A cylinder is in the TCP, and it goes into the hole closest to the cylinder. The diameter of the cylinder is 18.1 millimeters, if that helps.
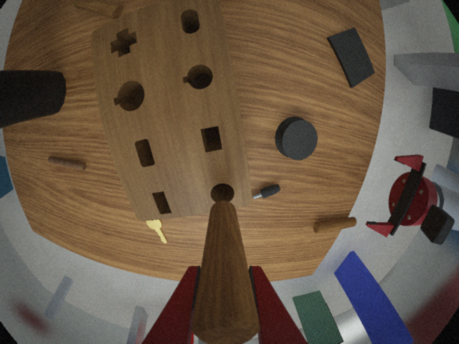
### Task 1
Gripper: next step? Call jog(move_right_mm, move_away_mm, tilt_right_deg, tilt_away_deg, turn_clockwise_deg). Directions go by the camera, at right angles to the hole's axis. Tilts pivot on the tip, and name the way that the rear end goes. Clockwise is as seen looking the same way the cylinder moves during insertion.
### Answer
jog(0.8, -5.6, 2, 13, 0)
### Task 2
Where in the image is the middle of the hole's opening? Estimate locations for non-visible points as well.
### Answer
[222, 193]
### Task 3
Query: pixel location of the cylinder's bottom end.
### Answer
[223, 211]
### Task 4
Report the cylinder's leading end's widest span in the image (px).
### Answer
20 px
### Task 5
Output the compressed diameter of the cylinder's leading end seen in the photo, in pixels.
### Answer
18 px
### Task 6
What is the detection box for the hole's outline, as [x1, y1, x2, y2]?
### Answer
[210, 183, 234, 203]
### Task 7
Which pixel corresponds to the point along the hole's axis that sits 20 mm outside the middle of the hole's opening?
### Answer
[224, 209]
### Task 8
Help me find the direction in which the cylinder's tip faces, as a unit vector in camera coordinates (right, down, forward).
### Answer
[-0.02, -0.13, 0.99]
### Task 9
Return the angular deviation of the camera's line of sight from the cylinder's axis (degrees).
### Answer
23°
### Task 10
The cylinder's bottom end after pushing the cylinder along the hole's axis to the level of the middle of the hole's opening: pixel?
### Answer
[222, 200]
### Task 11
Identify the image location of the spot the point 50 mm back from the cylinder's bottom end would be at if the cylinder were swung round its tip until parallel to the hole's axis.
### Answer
[229, 271]
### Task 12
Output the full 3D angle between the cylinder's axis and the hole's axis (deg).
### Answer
13°
